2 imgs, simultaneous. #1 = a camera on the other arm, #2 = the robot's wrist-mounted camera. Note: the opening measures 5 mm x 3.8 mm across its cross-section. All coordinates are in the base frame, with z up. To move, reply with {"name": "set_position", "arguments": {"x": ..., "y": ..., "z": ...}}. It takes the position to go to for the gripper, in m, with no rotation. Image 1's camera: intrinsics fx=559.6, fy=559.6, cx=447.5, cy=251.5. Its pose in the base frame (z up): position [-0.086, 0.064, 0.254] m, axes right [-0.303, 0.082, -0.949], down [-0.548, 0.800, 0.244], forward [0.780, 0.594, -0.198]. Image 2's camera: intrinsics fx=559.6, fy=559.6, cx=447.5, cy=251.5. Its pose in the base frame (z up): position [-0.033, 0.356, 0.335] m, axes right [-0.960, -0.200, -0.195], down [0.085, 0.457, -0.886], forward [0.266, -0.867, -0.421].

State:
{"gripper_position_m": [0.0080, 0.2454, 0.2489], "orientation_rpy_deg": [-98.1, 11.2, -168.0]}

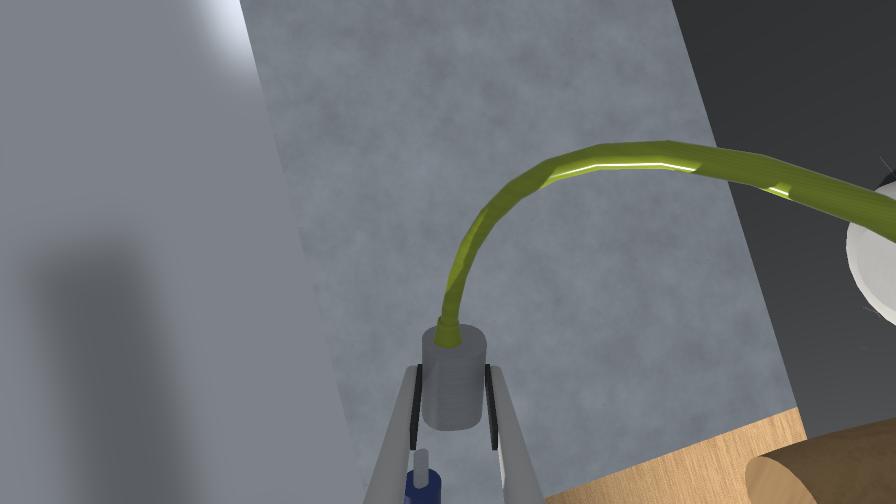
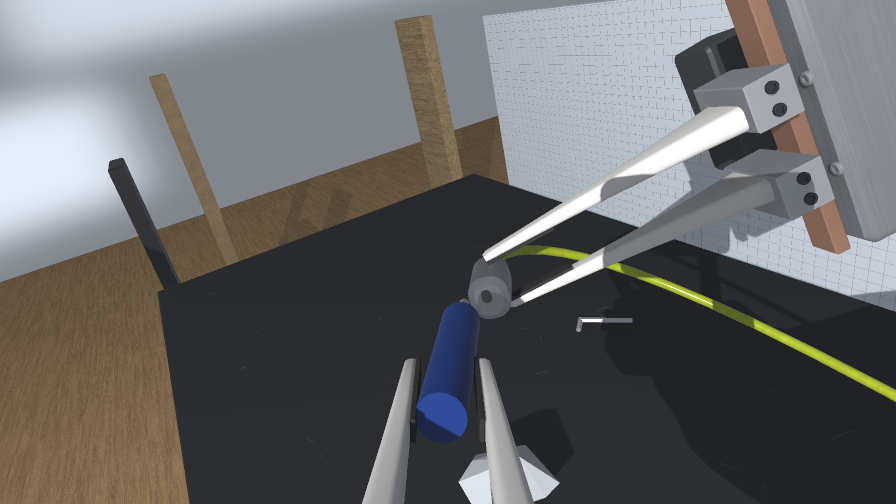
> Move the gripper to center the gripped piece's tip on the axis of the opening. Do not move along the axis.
{"name": "set_position", "arguments": {"x": 0.0025, "y": 0.2455, "z": 0.2436}}

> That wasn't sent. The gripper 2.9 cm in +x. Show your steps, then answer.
Now at [0.0080, 0.2454, 0.2489]
Move by [0.0290, 0.0000, 0.0000]
x: 0.0080 + 0.0290 = 0.0370
y: 0.2454 + 0.0000 = 0.2454
z: 0.2489 + 0.0000 = 0.2489
So: {"name": "set_position", "arguments": {"x": 0.0370, "y": 0.2454, "z": 0.2489}}
